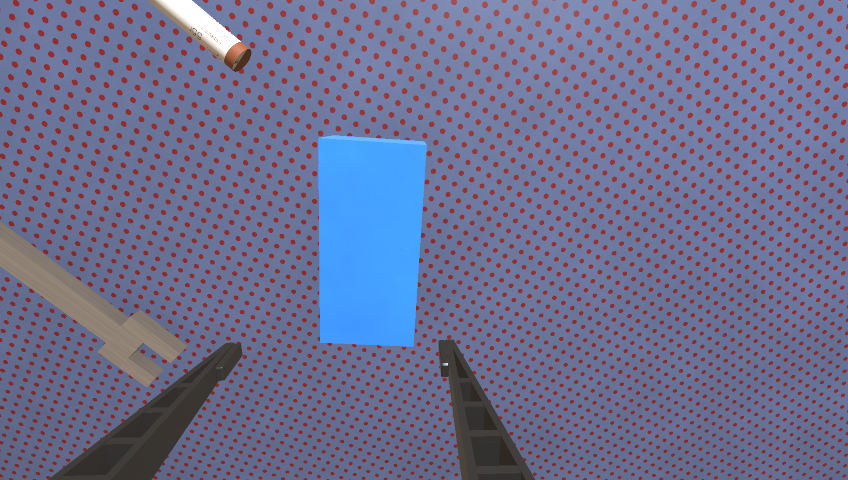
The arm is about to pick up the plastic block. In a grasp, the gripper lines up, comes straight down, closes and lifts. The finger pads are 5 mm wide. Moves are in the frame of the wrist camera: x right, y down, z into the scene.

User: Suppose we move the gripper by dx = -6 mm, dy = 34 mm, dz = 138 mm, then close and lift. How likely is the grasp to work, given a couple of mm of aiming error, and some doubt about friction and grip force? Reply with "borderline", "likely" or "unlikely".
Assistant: unlikely

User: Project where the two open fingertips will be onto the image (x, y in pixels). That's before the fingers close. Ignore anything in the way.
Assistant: (323, 343) and (423, 342)

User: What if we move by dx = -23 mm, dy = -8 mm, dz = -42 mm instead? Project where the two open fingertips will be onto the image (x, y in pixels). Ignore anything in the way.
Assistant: (77, 360) and (355, 356)

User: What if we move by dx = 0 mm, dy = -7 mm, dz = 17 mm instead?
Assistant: (261, 319) and (436, 316)

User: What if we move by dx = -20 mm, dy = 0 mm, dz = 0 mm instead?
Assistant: (185, 348) and (382, 345)

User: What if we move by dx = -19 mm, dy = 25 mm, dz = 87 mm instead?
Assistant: (277, 350) and (400, 348)

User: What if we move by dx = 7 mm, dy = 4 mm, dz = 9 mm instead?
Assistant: (272, 352) and (456, 350)

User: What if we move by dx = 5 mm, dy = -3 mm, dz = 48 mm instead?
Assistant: (298, 315) and (445, 313)

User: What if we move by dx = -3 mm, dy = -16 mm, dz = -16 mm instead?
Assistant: (211, 313) and (431, 310)

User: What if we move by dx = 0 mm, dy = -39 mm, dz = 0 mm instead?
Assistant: (242, 239) and (438, 237)
